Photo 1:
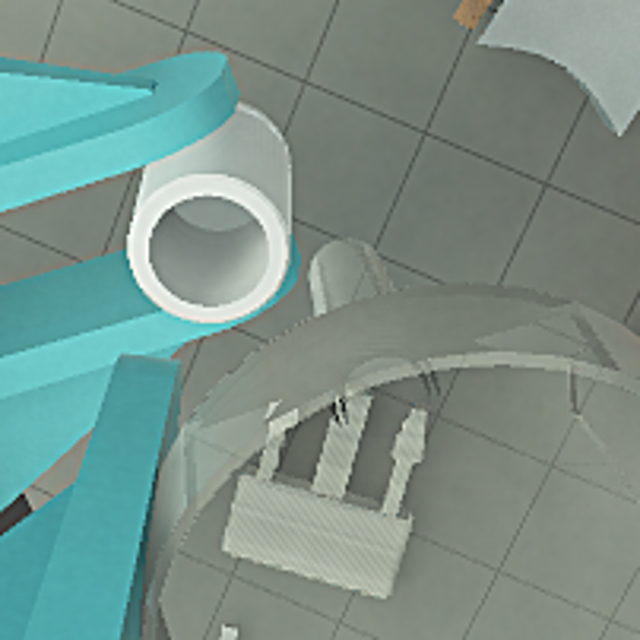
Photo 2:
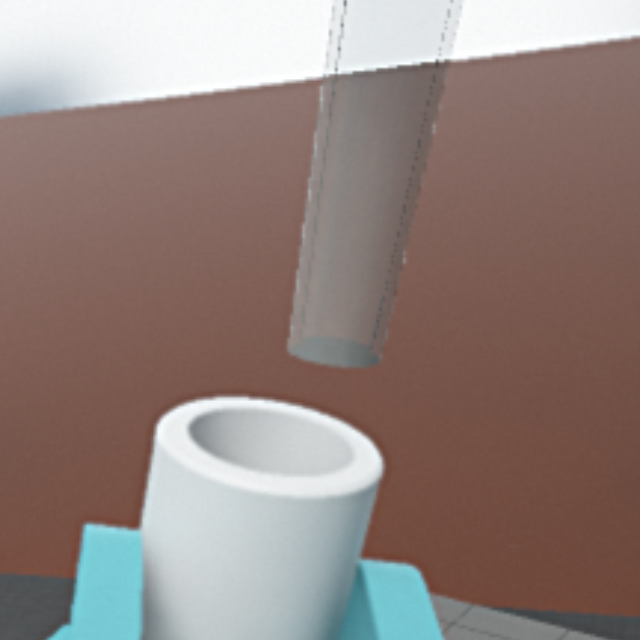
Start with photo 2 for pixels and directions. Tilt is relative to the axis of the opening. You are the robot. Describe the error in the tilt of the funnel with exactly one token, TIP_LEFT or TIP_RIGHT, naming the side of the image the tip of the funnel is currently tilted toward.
TIP_RIGHT
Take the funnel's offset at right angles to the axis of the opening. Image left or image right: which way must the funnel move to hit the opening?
Image left
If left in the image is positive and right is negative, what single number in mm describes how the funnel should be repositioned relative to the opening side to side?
+3.3 mm
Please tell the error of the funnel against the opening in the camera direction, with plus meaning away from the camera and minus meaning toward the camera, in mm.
+13.4 mm
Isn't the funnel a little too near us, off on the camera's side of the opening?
No
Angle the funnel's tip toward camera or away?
away
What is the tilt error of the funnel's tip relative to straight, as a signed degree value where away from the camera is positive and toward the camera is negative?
-6°
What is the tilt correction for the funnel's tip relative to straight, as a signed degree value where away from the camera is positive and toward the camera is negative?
+6°
